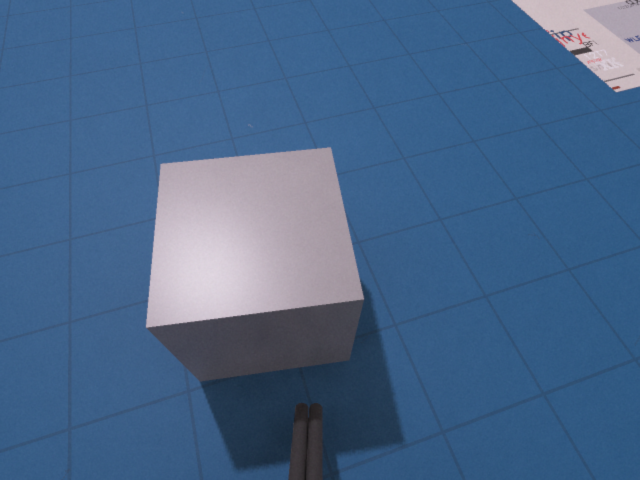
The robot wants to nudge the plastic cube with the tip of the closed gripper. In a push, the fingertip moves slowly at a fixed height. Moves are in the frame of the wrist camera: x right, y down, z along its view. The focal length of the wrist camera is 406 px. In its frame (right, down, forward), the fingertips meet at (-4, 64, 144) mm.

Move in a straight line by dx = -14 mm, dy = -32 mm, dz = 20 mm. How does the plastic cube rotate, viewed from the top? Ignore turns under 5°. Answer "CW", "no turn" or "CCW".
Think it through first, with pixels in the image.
The push goes from (308, 419) to (275, 318).
In the image, it goes mostly up.
The center of mass is at (262, 269). Projected to the push's height, it's at (268, 296).
The push's line passes through the center of mass.
Pushing up, through the center of mass, slides it with almost no turn.
Answer: no turn
